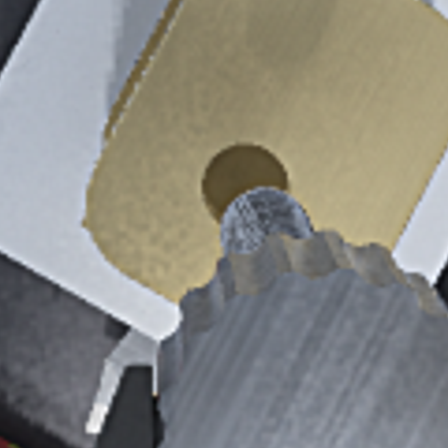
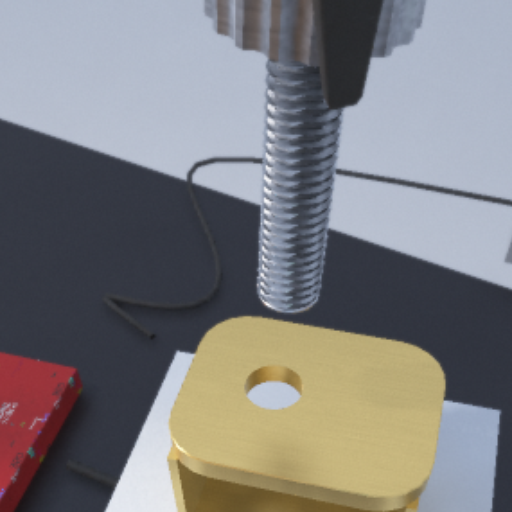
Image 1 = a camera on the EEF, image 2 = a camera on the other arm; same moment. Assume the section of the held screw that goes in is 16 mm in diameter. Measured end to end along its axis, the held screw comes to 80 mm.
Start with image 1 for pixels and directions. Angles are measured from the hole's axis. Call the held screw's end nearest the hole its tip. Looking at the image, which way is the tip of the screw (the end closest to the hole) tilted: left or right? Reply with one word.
left
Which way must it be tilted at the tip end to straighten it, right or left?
right
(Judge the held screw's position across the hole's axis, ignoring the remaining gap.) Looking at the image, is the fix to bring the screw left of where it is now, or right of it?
The fix is to bring it left.
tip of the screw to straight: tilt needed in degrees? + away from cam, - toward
-2°
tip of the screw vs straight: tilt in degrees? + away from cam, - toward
+2°
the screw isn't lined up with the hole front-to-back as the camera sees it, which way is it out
forward, toward the camera
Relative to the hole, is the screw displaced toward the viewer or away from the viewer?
Toward the viewer
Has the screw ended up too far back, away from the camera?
No
